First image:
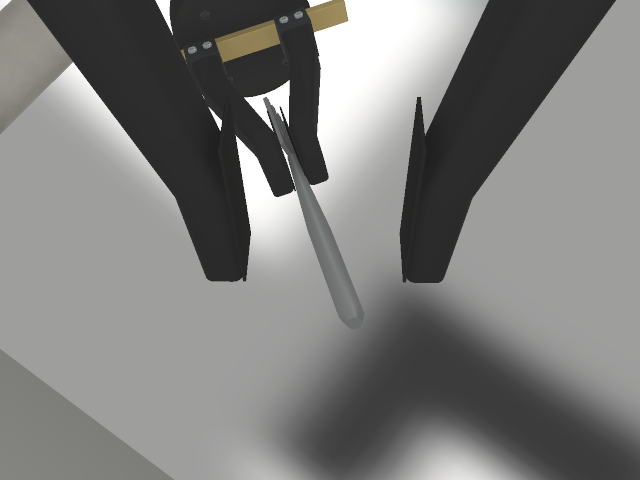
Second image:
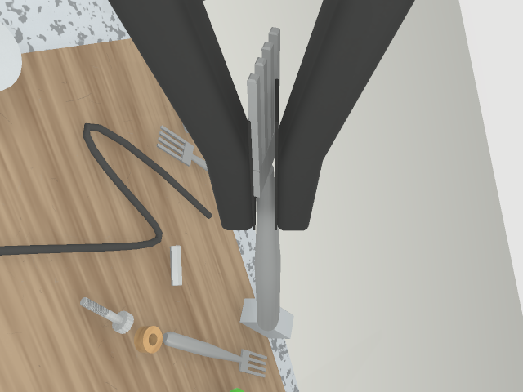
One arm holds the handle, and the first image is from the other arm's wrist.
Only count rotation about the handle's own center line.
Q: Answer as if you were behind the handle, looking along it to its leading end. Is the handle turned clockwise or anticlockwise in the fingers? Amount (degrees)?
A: 15° clockwise
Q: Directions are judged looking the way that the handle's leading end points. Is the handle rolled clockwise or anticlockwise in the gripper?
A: Clockwise
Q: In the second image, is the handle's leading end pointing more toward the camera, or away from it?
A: Away
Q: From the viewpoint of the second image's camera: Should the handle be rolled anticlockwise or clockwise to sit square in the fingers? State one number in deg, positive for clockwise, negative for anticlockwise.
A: -15
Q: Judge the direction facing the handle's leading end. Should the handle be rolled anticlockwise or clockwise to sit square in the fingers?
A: Clockwise
